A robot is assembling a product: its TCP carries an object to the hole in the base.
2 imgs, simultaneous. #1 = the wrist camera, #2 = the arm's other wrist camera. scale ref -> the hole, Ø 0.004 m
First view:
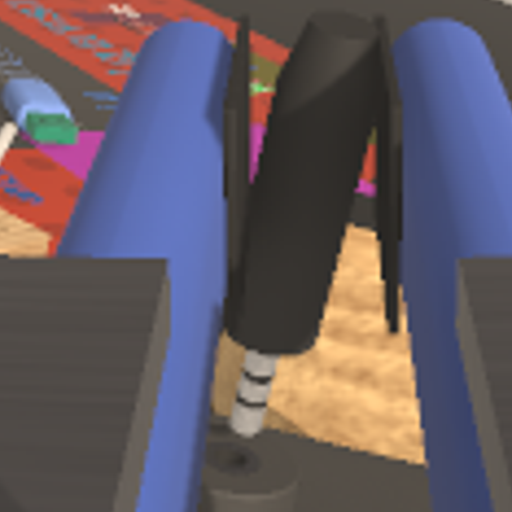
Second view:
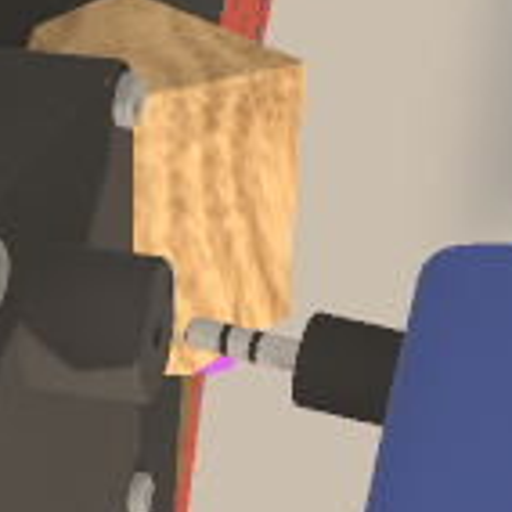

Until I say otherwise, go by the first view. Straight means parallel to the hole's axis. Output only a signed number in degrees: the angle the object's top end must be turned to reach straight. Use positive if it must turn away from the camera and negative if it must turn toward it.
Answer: 9
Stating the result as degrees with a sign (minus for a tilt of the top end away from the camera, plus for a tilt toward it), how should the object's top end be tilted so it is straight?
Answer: -9°
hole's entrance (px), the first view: (230, 457)
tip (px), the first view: (244, 428)
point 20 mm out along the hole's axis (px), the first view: (267, 299)
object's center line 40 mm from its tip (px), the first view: (322, 114)
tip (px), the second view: (188, 330)
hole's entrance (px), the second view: (157, 330)
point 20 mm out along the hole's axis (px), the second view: (337, 353)
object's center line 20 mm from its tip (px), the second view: (360, 371)
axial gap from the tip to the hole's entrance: 3.0 mm
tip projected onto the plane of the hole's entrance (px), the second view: (162, 327)
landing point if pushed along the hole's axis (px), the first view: (238, 451)
